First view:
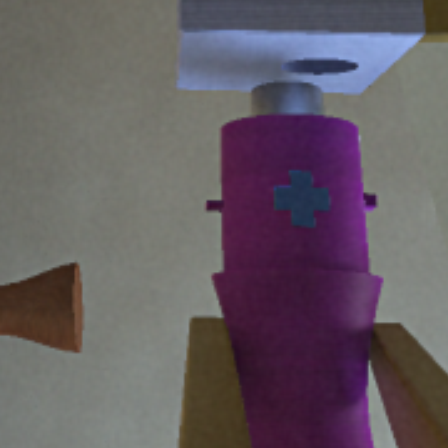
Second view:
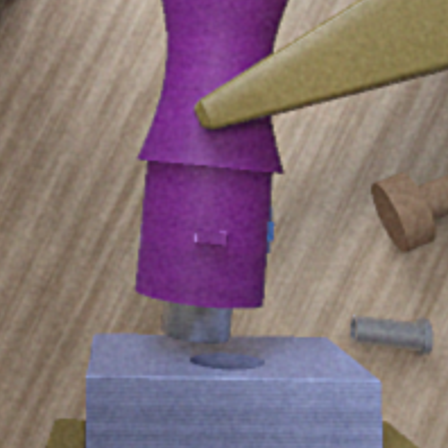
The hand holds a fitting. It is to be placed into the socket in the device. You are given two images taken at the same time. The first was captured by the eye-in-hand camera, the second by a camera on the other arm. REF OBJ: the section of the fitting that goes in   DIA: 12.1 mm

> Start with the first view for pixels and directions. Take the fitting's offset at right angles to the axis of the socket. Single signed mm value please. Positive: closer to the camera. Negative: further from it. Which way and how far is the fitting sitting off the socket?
-4

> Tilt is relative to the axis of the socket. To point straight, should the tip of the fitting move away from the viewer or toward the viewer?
toward

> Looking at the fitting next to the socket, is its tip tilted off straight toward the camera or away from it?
Its tip is tilted off away from the camera.

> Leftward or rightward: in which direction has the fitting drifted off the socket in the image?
Leftward
